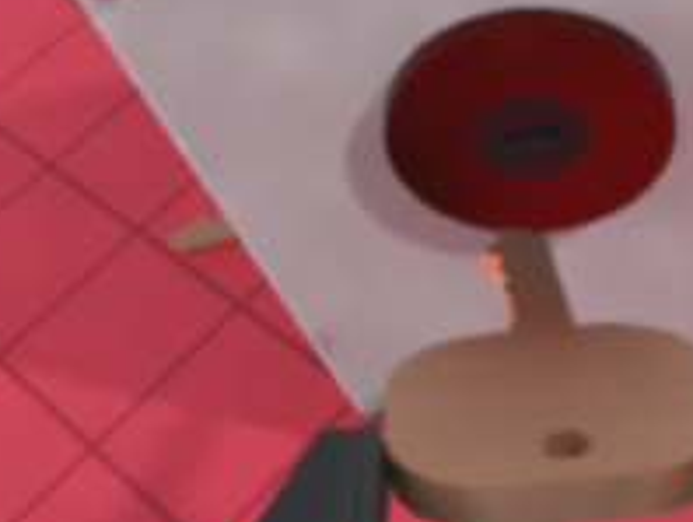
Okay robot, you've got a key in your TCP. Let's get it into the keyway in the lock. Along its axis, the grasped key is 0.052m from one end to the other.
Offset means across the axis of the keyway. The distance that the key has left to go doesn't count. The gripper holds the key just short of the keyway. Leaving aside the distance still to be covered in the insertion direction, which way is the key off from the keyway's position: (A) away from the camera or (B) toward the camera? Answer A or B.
A

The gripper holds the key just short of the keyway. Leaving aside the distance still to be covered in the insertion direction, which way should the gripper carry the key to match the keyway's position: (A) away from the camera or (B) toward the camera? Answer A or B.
B

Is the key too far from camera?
Yes

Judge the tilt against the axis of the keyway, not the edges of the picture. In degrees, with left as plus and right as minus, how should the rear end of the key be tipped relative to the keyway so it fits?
+5°

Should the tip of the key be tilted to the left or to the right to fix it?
The tip should be tilted to the right.

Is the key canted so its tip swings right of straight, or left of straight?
Left

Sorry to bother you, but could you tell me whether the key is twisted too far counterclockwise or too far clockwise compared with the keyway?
Clockwise

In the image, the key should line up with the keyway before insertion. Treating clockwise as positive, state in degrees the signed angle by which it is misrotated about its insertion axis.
+15°

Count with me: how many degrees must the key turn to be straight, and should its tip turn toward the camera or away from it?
29 degrees, toward the camera.

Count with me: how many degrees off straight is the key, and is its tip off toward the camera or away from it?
29 degrees, away from the camera.

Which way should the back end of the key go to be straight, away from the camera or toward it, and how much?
Away from the camera, 29 degrees.

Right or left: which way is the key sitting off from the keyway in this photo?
left

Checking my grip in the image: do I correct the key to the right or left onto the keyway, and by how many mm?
Right, 2.5 mm
